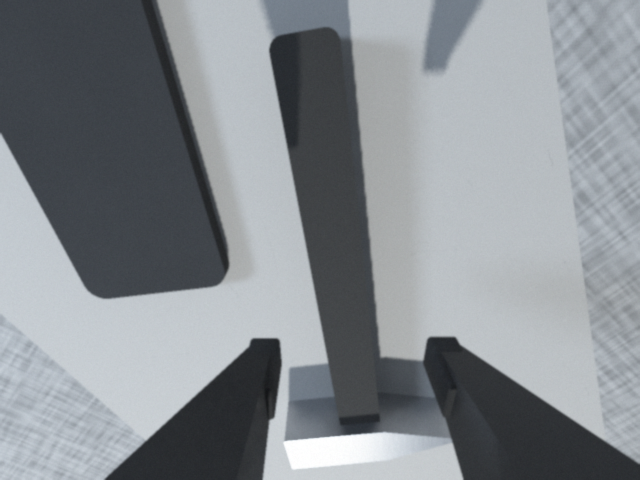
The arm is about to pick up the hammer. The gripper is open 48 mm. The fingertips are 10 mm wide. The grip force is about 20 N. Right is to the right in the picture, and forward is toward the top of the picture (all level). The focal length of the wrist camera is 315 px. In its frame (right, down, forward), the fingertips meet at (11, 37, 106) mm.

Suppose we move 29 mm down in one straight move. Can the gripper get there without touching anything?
Yes.

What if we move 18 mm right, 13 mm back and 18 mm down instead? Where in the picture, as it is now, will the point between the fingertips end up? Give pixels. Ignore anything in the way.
(391, 342)

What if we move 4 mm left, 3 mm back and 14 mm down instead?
(338, 329)

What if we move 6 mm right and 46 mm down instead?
(357, 277)

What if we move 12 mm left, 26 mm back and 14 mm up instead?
(317, 443)

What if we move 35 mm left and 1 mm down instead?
(249, 348)

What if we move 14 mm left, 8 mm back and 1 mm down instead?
(312, 366)

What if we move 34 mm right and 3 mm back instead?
(451, 358)

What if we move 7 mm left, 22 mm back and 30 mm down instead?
(329, 337)
